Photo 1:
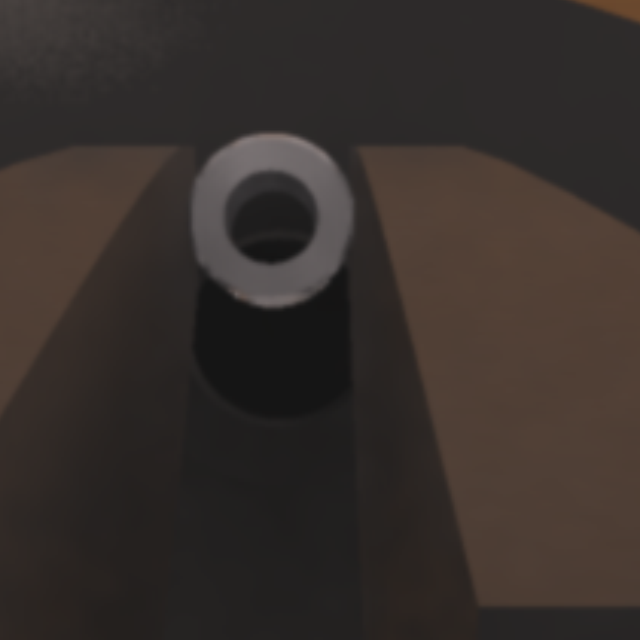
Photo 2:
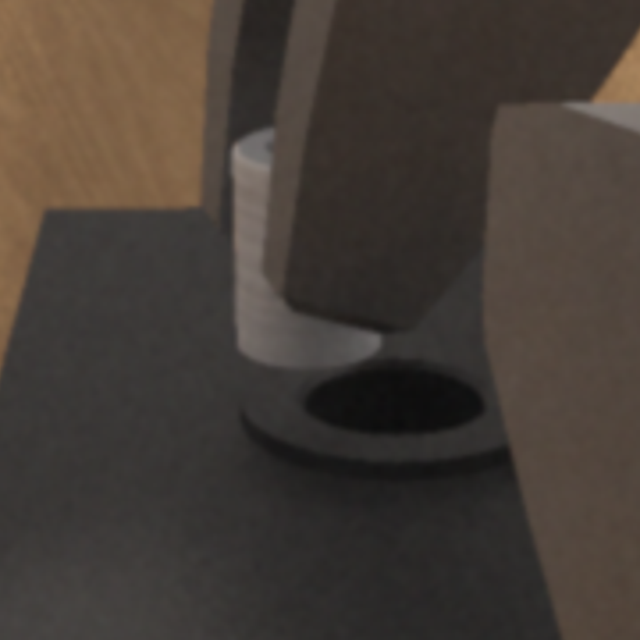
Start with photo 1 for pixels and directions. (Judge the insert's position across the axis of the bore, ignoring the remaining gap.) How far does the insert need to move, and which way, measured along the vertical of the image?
6.8 mm toward the bottom
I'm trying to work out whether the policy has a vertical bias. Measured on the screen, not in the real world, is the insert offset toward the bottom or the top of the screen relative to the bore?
Top
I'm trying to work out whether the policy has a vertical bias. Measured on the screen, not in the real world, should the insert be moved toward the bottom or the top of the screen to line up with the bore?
Bottom
